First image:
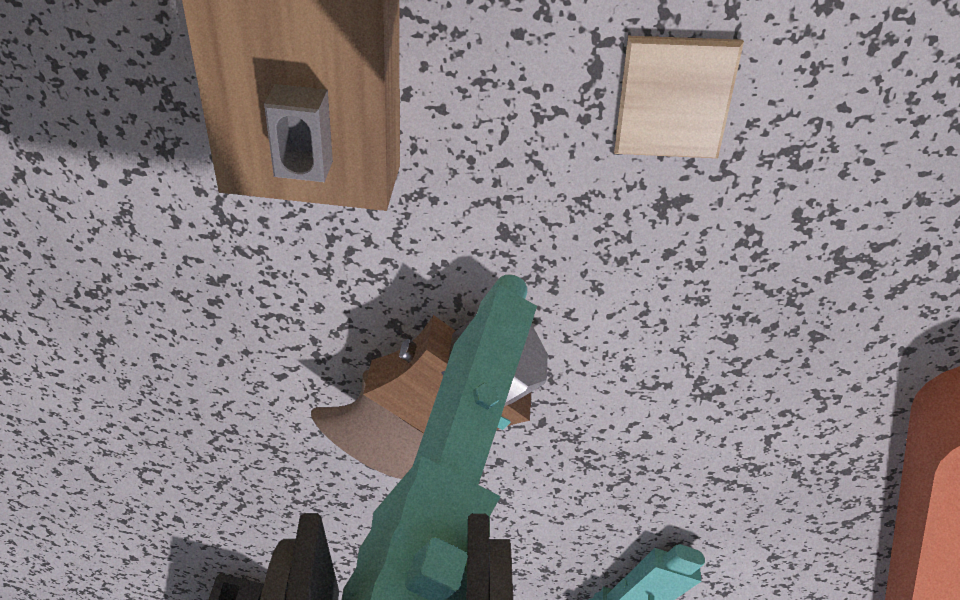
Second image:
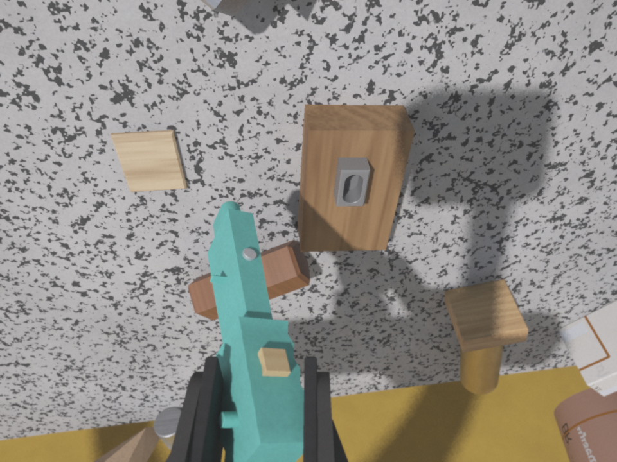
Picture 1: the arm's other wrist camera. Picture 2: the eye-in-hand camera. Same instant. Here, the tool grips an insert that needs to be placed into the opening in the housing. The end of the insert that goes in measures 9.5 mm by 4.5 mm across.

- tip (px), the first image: (504, 296)
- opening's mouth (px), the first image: (294, 145)
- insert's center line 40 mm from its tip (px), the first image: (420, 544)
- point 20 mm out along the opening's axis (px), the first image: (256, 228)
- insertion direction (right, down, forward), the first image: [0.10, -0.69, 0.72]
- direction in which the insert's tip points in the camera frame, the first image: [0.24, -0.66, 0.71]
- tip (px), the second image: (226, 215)
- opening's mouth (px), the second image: (353, 189)
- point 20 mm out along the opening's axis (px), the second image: (365, 240)
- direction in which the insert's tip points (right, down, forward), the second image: [-0.24, -0.69, 0.69]
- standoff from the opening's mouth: 19.0 mm
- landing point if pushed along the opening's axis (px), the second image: (228, 166)
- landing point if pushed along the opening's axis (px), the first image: (513, 213)

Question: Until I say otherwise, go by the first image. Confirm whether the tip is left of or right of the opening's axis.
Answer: right

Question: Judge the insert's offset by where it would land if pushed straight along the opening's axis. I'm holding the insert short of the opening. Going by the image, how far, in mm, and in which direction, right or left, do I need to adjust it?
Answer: 34.7 mm, left

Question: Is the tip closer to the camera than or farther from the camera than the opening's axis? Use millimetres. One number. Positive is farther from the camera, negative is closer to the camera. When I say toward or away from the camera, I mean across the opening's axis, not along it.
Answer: +0.9

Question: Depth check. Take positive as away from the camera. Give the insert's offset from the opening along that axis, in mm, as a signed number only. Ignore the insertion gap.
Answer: +0.9

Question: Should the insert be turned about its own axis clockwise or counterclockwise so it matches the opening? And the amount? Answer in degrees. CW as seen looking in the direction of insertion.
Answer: counterclockwise, 23 degrees

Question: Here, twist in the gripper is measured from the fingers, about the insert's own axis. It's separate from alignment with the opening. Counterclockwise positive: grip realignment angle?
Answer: +27°

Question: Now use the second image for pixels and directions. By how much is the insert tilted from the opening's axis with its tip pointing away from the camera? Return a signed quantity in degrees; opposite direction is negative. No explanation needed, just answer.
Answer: -1
